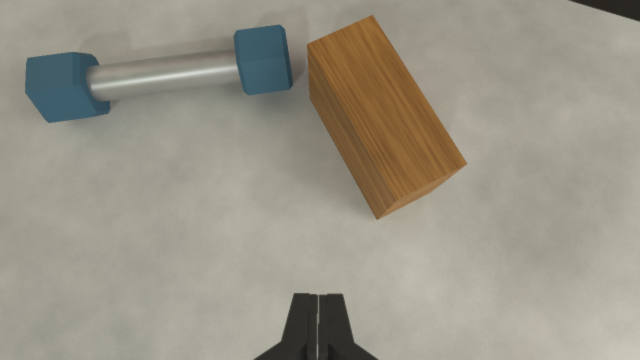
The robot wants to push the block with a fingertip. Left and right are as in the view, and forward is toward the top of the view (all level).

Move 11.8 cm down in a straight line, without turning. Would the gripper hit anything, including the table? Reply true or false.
false
